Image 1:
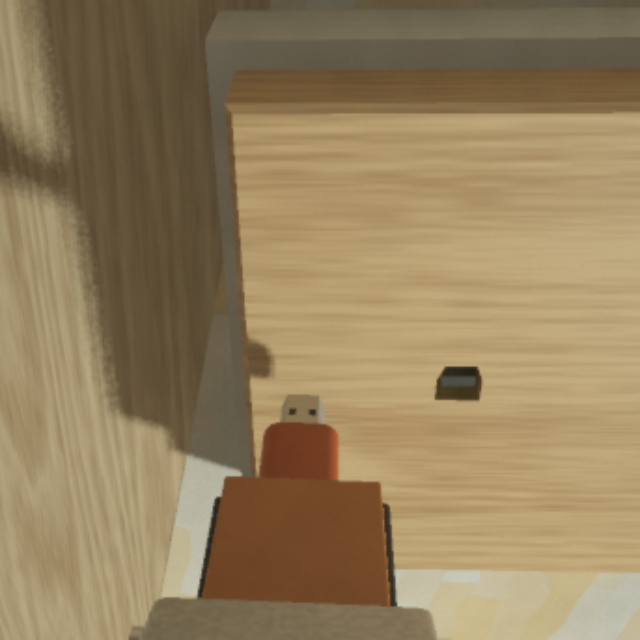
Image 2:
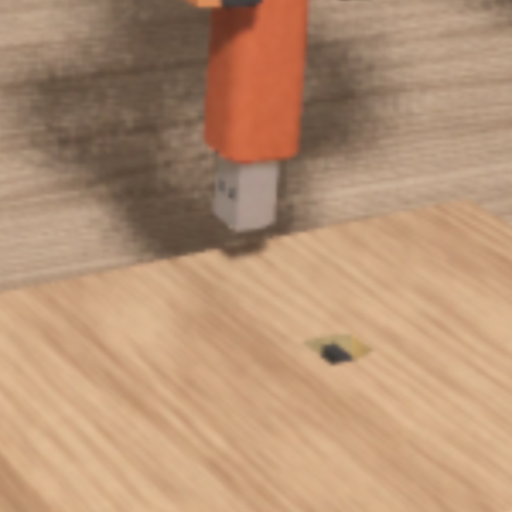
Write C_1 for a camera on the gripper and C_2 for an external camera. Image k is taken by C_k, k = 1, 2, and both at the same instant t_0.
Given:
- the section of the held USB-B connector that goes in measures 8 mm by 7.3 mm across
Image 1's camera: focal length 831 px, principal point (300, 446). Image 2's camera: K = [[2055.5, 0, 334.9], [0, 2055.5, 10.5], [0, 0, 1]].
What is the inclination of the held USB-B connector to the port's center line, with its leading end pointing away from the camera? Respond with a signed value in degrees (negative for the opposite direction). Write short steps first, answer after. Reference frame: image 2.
If it were straight, the held USB-B connector would be seen about 68° from end-on
It's seen about 69° from end-on
Its back end leans 69 - 68 = 1° farther from the camera, so its leading end points closer to the camera
Final answer: -1
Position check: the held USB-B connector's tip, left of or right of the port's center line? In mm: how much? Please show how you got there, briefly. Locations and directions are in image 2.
Leading end at (245, 220), port at (339, 347)
Gap along the axis ≈ 9.1 mm
Pushed straight in, it lands at (243, 274)
Its miss has a component of 98.1 px left
Scale that way ≈ 6.57 px/mm
Offset = 98.1 / 6.57 = 14.9 mm
Final answer: Left, 14.9 mm
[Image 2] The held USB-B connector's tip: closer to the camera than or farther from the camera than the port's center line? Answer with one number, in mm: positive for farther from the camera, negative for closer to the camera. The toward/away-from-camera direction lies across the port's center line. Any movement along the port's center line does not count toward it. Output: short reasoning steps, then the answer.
Image 2: leading end at (245, 220), port at (339, 347)
Image 1: leading end at (303, 410), port at (459, 383)
Let g be the gap along the axis, d the offset away from image 2's camera, and s the offset to the right in image 2
s ≈ -14.9 mm
In image 2 it looks 19.1 mm out along the axis: 0.9 g + 0.44 d + 0.01 s = 19.1
In image 1 it looks -0.5 mm out along the axis: 0.6 g - 0.57 d - 0.57 s = -0.5
Solving: g = 9.0 mm, d = 25.3 mm
Final answer: 25.3
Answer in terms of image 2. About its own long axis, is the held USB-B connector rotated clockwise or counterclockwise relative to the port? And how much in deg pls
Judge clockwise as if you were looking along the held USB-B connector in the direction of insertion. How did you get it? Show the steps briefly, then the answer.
Across its leading end, its midline runs from (224, 223) to (265, 218)
Matched to the port, that would run from (224, 223) to (265, 217)
So it's rolled about 2° clockwise
Final answer: Clockwise, 2 deg
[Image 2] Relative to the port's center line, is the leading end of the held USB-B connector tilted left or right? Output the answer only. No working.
Left
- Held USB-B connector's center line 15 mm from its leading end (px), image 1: (300, 461)
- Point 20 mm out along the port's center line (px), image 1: (471, 451)
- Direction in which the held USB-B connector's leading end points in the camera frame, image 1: [0.04, -0.61, 0.79]
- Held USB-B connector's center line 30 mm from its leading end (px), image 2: (257, 37)
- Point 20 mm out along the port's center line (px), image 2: (344, 221)
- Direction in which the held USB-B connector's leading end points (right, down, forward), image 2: [-0.08, 0.96, 0.26]
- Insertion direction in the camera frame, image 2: [-0.04, 0.96, 0.29]
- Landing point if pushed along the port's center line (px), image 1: (304, 381)
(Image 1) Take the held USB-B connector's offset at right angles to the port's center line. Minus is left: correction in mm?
29.3 mm
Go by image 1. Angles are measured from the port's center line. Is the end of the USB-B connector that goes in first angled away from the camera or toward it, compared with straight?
away
